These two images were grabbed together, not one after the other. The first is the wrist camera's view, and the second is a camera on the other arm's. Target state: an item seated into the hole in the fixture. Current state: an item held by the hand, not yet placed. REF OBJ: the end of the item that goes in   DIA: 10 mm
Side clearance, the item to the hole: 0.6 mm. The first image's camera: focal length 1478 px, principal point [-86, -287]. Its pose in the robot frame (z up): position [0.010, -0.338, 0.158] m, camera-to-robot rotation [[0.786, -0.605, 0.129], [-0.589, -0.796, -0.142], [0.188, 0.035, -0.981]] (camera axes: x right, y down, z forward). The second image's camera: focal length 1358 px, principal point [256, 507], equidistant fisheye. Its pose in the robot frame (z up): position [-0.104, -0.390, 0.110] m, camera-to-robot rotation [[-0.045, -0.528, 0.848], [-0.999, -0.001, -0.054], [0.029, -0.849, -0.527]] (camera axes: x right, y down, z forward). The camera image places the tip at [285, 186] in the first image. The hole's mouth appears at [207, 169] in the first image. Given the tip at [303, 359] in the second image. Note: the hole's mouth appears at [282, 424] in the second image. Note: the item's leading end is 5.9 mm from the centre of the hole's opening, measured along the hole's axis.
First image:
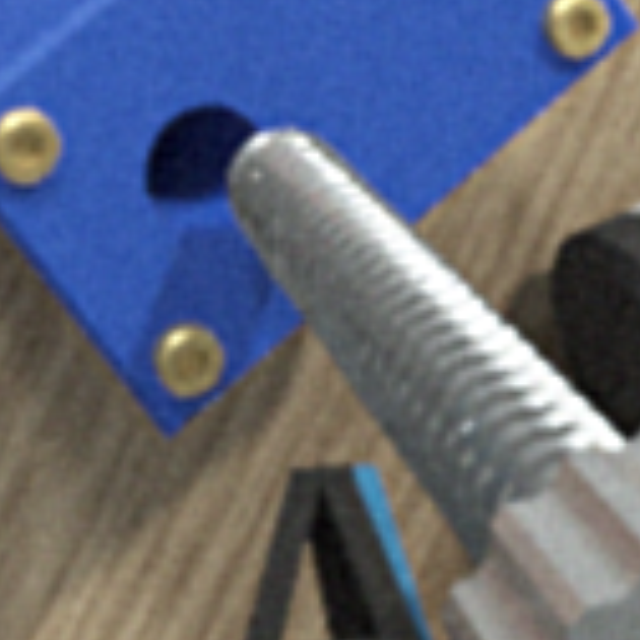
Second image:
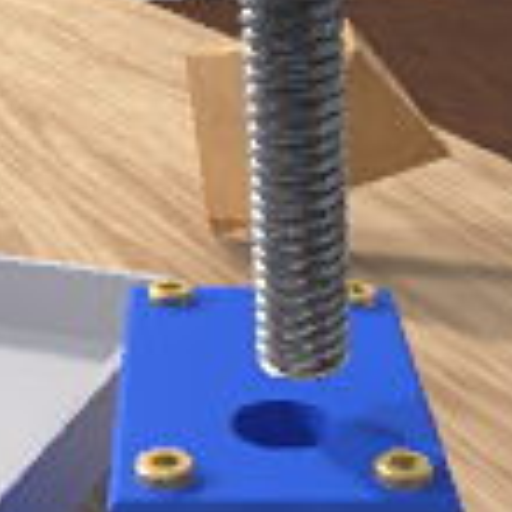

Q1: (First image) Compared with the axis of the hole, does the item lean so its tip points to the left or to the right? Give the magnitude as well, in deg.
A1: Right, 8 deg
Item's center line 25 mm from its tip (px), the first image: [403, 327]
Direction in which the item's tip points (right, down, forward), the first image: [-0.05, -0.04, 1.00]
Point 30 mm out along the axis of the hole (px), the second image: [294, 152]
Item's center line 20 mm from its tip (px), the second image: [298, 189]
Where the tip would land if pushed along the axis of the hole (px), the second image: [301, 408]
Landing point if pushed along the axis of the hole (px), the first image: [255, 162]
